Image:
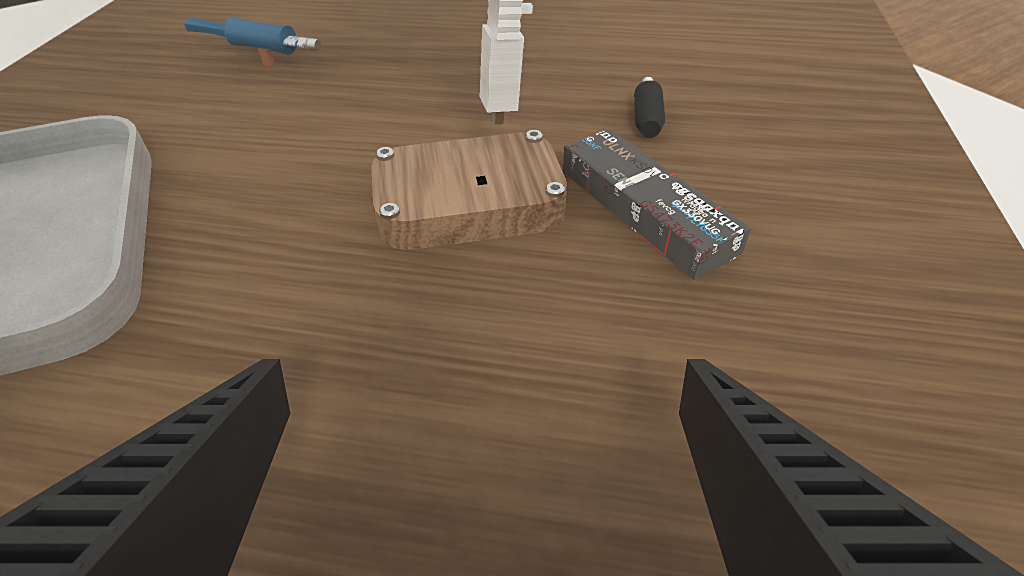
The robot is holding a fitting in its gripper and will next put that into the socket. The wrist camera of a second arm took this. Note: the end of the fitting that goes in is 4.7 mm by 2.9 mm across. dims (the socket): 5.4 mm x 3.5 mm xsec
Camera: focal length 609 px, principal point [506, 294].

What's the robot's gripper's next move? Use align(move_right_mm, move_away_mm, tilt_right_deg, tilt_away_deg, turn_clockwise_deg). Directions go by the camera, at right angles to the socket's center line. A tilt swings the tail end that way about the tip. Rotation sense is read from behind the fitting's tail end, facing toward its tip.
align(-6.4, 1.8, -5, -3, 4)

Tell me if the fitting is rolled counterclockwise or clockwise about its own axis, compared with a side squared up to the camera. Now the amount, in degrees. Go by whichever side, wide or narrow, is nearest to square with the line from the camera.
Hard to tell from this view: somewhere between 11 deg counterclockwise and 41 deg counterclockwise. I'd look again from closer, or from another side.

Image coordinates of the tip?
[497, 121]

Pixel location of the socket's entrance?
[481, 180]

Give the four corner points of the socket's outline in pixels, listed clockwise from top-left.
[475, 176], [485, 175], [487, 184], [477, 185]

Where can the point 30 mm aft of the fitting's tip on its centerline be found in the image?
[503, 26]

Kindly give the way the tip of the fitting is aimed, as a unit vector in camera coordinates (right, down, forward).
[-0.07, 0.73, 0.68]

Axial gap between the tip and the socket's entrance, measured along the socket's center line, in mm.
24.4 mm

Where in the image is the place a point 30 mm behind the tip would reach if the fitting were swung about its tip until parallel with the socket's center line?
[494, 28]

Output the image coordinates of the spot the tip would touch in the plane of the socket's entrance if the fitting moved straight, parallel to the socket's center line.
[499, 182]
